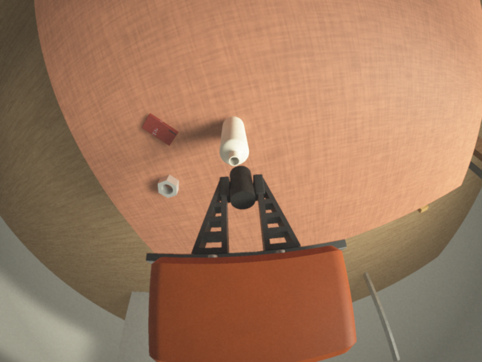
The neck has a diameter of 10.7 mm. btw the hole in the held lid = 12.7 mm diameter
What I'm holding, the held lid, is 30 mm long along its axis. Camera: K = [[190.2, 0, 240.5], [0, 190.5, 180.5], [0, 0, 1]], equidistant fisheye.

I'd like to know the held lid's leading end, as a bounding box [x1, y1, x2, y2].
[229, 165, 251, 182]
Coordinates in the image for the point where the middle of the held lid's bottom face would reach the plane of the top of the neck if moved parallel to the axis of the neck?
(238, 157)
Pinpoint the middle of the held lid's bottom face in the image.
(240, 174)
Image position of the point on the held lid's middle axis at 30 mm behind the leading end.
(243, 200)
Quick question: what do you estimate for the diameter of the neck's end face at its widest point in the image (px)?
11 px
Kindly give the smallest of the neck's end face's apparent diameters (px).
10 px
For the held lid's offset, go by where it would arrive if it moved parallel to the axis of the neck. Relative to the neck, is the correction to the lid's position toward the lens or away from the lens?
Away from the lens
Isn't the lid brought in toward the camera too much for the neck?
Yes
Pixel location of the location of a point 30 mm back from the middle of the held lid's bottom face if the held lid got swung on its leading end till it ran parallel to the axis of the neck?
(242, 198)
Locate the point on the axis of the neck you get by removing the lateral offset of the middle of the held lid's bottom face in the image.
(235, 178)
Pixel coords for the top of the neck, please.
(234, 161)
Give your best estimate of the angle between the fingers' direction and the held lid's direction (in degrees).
16.1°
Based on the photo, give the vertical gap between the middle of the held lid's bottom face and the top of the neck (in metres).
0.029 m
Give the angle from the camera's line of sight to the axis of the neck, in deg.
28.4°
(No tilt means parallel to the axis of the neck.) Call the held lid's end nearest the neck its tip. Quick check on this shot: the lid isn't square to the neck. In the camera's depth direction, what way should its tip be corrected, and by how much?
Away from the camera, 3.4°
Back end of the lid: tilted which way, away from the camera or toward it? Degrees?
Away from the camera, 3.4°
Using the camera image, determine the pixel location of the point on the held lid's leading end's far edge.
(240, 182)
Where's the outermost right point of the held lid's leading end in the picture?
(251, 173)
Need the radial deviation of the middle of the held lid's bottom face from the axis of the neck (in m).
0.006 m
